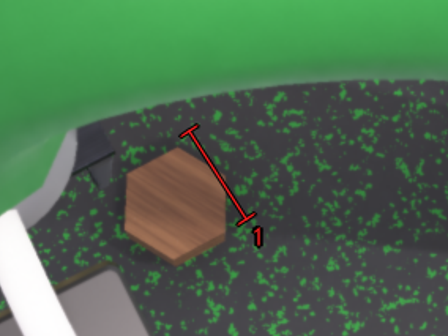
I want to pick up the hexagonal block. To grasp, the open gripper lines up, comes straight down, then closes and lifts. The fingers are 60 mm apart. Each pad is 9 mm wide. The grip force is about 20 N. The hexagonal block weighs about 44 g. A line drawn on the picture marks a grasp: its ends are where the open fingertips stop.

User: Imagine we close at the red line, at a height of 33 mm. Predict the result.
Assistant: The fingers miss it, and close on air.
